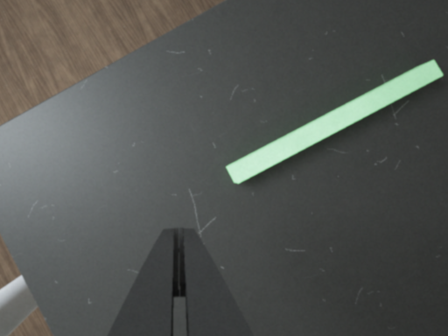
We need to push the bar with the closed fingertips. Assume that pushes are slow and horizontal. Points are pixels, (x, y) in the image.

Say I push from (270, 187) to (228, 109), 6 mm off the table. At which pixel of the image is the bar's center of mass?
(332, 121)

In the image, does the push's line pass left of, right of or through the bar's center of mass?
Left of it

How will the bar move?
It slides, and turns clockwise by about 30° (seen from above).
